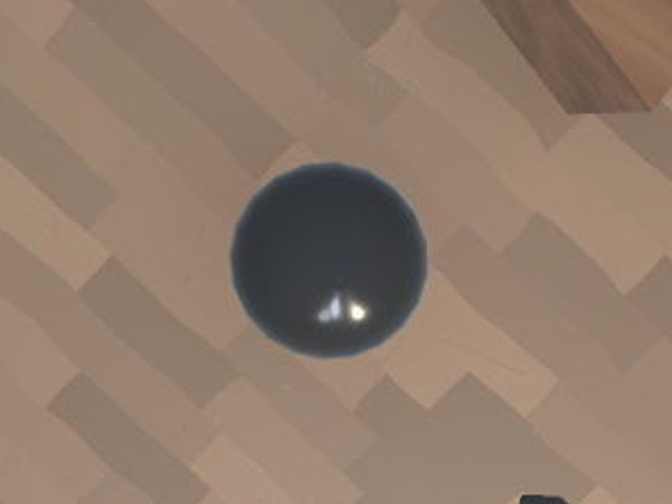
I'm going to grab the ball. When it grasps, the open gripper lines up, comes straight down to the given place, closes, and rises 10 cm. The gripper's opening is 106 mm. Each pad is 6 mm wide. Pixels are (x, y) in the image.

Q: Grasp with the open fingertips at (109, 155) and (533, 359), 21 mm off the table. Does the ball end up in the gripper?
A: Yes
